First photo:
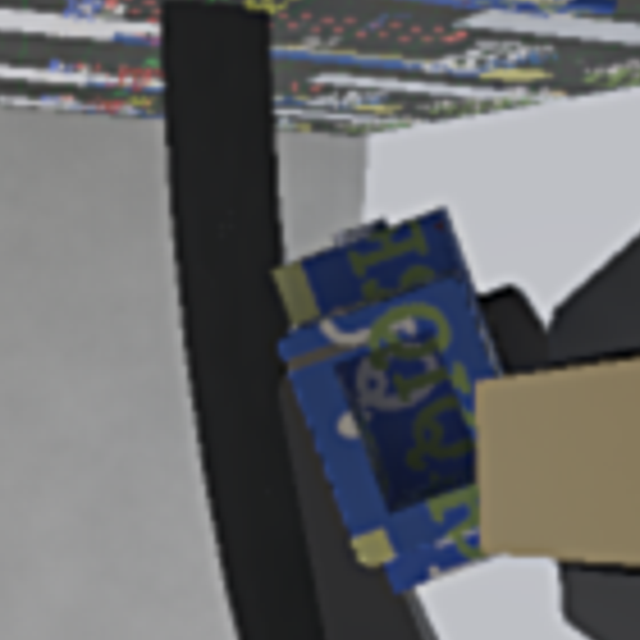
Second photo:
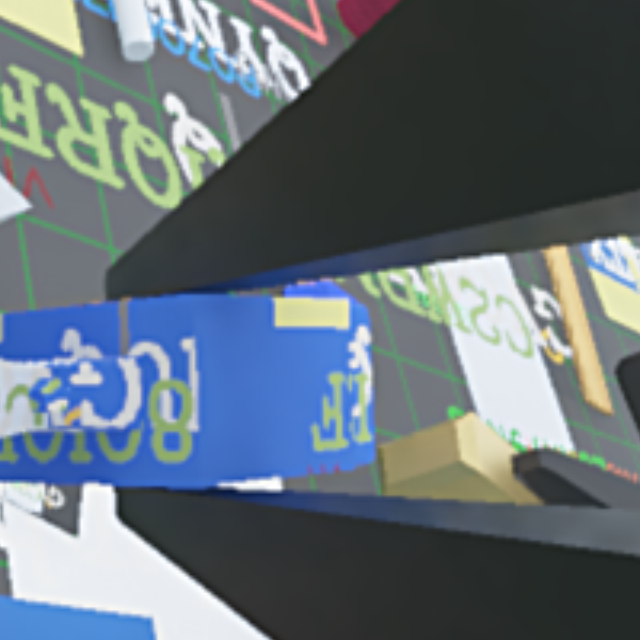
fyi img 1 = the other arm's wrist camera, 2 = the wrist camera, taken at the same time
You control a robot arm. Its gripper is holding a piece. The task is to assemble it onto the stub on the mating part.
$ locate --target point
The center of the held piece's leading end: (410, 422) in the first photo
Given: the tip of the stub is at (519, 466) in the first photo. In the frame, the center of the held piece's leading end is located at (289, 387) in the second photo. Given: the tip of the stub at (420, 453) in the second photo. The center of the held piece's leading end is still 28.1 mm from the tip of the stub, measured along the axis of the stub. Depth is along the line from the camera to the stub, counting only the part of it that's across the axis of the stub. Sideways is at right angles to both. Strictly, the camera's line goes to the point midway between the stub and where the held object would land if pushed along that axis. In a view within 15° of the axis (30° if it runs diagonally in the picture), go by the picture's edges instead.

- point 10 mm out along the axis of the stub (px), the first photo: (478, 468)
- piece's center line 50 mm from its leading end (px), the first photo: (428, 372)
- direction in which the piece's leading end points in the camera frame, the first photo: [0.03, 0.13, -0.99]
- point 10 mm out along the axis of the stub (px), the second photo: (387, 427)
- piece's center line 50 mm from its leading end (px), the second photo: (26, 397)
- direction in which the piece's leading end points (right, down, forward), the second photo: [0.68, -0.01, 0.73]
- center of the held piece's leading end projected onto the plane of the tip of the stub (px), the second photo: (389, 463)
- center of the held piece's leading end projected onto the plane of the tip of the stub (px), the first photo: (514, 411)
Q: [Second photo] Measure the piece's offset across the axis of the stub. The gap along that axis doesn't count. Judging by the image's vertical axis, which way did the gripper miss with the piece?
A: Down
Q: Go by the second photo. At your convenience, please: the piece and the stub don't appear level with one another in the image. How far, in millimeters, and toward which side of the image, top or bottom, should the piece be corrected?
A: Toward the top, 4.1 mm
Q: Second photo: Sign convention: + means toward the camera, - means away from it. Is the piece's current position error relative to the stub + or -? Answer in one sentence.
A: The error is -.
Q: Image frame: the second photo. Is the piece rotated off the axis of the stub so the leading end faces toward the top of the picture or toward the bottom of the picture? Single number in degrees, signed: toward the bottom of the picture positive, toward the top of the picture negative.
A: -22
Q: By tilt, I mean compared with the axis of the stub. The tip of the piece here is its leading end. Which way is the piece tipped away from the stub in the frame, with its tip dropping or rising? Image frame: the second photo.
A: rising
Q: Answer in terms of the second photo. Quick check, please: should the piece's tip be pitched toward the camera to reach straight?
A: Yes
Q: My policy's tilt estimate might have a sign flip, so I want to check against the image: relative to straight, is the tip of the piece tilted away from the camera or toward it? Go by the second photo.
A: The tip is tilted away from the camera.
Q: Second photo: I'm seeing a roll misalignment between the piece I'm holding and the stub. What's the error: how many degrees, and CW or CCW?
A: 20° CW
